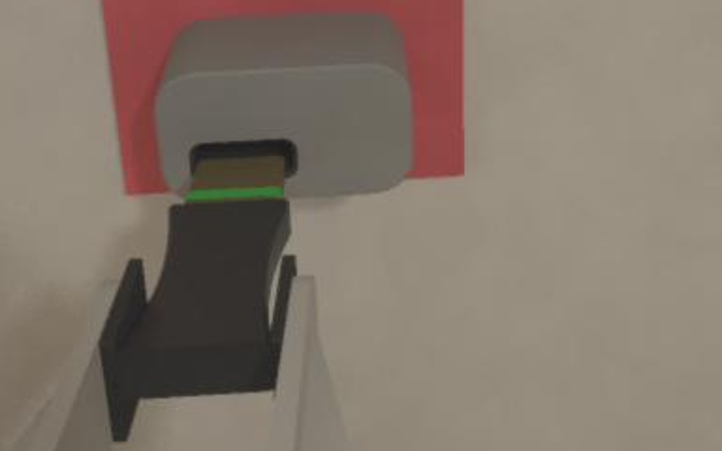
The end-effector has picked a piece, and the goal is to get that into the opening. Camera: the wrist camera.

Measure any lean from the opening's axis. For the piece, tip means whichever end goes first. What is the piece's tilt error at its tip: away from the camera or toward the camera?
The tip is off by 9° away from the camera.
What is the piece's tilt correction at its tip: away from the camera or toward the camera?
The tip needs 9° toward the camera.
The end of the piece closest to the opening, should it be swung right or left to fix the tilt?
It should be swung left.
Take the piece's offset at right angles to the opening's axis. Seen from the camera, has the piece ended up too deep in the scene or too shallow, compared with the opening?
Too deep
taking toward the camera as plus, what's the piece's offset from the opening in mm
-1 mm
